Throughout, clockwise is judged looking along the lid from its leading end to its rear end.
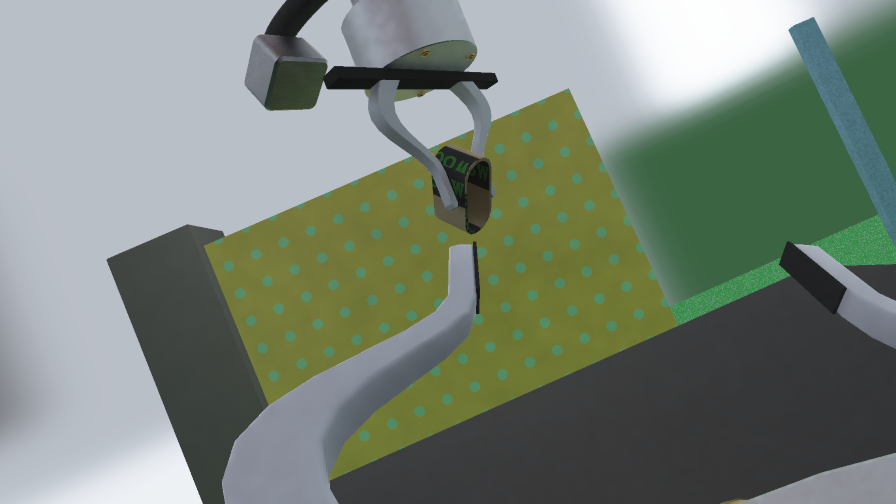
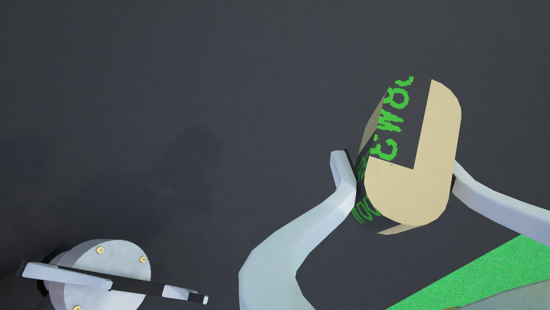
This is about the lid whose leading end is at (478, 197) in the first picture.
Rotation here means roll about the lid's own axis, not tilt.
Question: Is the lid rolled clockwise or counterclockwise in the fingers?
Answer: counterclockwise

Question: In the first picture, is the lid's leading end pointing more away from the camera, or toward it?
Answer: toward
